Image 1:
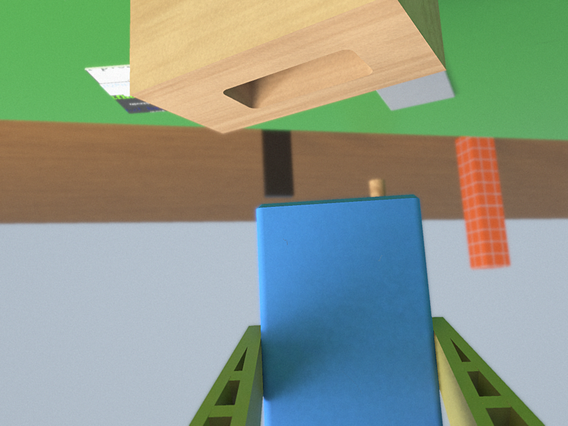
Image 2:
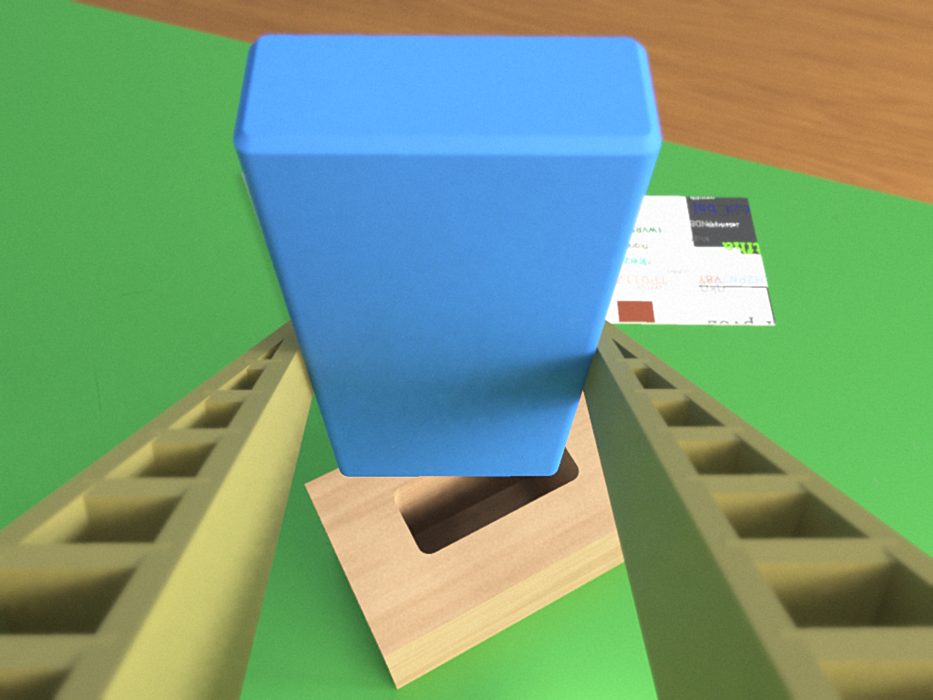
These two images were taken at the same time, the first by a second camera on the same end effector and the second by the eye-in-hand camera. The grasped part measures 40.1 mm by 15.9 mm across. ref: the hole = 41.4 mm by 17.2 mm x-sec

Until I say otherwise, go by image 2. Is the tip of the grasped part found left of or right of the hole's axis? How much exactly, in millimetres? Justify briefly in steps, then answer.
Leading end at (448, 438), hole at (487, 483)
Gap along the axis ≈ 36.6 mm
Pushed straight in, it lands at (448, 503)
Its miss has a component of 37.2 px left
Scale that way ≈ 4.38 px/mm
Offset = 37.2 / 4.38 = 8.5 mm
=> left, 8.5 mm
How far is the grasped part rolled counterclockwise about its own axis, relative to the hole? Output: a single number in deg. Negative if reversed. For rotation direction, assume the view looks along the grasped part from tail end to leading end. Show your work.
Across its leading end, its midline runs from (347, 438) to (549, 438)
Matched to the hole, that would run from (356, 483) to (535, 396)
So it's rolled about 28° clockwise
=> -28
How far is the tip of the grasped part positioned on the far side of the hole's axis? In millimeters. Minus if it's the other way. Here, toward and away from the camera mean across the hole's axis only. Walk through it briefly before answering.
Image 2: leading end at (448, 438), hole at (487, 483)
Image 1: leading end at (336, 204), hole at (295, 82)
Let g be the gap along the axis, d the offset away from image 2's camera, and s the offset to the right in image 2
s ≈ -8.5 mm
In image 2 it looks 7.4 mm out along the axis: 0.35 g + 0.94 d + 0.06 s = 7.4
In image 1 it looks 31.0 mm out along the axis: 0.9 g + 0.43 d - 0.02 s = 31.0
Solving: g = 36.8 mm, d = -5.3 mm
=> -5.3
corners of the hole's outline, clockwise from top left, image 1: (219, 91), (349, 47), (375, 72), (253, 109)
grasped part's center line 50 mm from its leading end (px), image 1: (350, 409)
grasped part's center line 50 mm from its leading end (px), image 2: (448, 288)
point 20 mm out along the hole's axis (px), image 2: (491, 449)
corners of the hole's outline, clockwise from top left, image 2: (389, 492), (545, 415), (583, 475), (423, 558)
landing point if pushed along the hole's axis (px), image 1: (326, 72)
